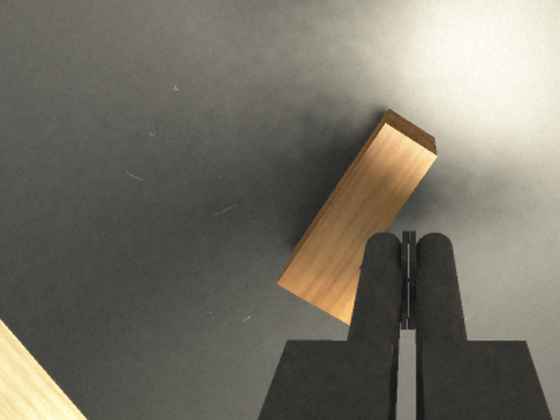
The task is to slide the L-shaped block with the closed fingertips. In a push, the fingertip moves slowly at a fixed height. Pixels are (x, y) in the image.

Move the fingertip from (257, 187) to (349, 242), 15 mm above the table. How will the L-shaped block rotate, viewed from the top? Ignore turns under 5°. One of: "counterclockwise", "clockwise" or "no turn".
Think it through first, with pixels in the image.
In the image, it goes mostly right.
The center of mass is at (360, 224).
The push's line passes below the center of mass.
Pushing right, below the center of mass, turns it counterclockwise.
Answer: counterclockwise
